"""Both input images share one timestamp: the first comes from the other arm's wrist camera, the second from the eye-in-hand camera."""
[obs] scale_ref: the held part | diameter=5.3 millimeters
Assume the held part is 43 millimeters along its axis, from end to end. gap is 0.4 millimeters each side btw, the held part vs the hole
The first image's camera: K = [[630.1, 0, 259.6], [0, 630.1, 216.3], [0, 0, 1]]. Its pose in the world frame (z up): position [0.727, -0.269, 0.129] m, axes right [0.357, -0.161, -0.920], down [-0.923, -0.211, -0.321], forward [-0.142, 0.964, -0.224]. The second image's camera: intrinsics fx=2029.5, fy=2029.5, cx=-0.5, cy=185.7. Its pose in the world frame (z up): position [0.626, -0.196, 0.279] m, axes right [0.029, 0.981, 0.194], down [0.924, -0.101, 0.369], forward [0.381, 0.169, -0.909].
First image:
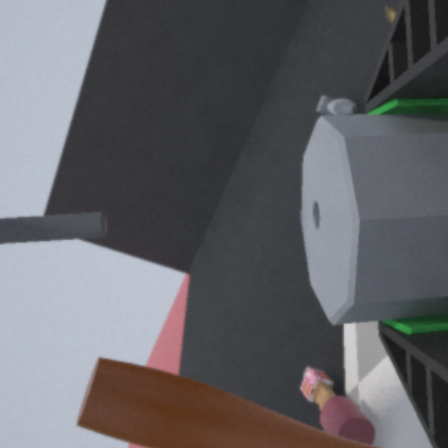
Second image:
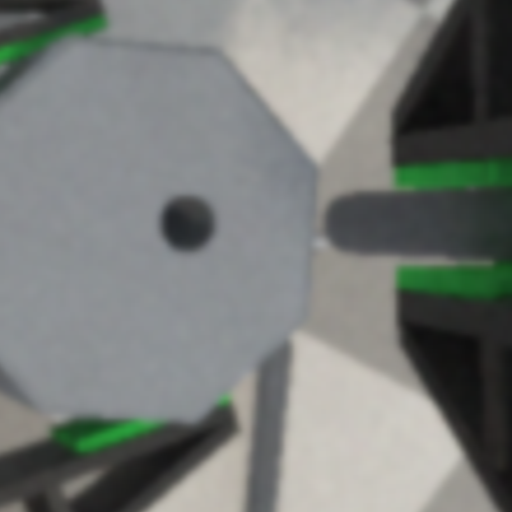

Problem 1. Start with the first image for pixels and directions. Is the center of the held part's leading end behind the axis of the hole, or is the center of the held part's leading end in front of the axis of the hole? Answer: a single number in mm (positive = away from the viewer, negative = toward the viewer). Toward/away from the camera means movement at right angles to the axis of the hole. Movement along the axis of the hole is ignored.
2.1
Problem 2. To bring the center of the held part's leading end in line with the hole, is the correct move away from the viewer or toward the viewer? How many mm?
Toward, 2.1 mm
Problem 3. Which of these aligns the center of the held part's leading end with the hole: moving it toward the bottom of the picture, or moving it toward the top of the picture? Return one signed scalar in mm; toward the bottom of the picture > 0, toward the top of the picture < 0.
0.6
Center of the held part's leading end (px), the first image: (105,224)
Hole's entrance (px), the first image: (315,215)
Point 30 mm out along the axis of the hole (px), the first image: (176,223)
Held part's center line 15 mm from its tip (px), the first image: (31,229)
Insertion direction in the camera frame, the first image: [0.99, -0.06, 0.15]
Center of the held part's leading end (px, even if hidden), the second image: (349,223)
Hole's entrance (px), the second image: (188,223)
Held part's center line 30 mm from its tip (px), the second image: (493,224)
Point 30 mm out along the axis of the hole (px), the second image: (272,223)
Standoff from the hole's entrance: 44.5 mm
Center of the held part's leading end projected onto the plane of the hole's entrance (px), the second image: (208,222)
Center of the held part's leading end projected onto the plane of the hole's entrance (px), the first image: (313,212)
